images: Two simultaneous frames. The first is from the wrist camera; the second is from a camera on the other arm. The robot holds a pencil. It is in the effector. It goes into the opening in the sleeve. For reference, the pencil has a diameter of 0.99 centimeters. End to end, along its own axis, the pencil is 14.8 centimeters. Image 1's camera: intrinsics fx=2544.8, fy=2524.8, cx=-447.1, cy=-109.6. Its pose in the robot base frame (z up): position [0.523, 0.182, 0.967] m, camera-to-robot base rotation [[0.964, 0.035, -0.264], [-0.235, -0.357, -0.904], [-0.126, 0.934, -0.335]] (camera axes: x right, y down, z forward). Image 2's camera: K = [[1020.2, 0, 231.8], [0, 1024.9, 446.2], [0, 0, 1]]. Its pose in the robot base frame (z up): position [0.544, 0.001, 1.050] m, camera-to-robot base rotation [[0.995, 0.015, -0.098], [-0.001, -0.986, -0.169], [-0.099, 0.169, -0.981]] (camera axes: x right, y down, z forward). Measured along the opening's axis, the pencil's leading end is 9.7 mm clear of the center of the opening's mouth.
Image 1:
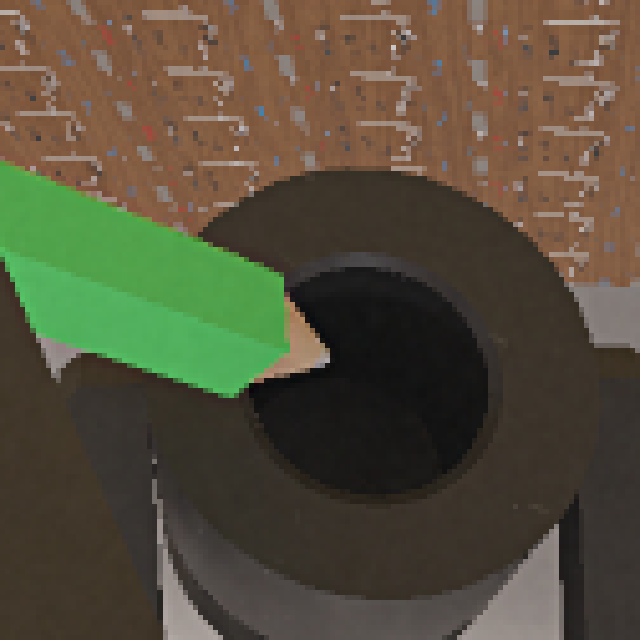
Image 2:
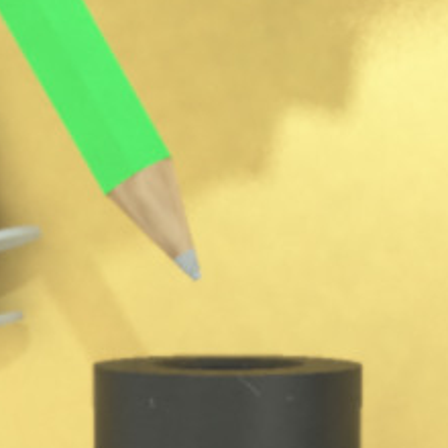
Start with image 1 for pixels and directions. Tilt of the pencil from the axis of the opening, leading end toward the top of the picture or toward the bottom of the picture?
down

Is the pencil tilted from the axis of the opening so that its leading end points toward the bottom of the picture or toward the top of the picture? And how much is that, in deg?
1.5 degrees down

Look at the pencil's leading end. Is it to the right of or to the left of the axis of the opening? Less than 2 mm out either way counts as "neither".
left

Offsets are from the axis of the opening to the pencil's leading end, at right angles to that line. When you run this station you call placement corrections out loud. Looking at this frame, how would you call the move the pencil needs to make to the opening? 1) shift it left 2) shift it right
2

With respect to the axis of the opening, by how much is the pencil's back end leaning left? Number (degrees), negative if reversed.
29.9

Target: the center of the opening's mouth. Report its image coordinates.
(367, 377)

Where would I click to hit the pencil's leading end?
(323, 357)

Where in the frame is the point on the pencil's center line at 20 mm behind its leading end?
(170, 301)

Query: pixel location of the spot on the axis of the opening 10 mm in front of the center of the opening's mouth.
(375, 348)

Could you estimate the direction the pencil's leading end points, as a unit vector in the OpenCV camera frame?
[0.69, 0.30, 0.66]

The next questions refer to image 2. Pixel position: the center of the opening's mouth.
(227, 363)

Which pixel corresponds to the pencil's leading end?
(197, 279)

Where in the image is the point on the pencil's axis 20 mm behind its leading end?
(108, 122)

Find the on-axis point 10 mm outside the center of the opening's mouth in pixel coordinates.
(227, 276)

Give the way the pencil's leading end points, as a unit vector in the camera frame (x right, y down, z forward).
[0.50, 0.86, 0.13]

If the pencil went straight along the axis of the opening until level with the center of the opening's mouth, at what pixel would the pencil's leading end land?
(198, 363)

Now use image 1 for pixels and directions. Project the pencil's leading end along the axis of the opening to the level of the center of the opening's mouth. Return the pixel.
(318, 384)
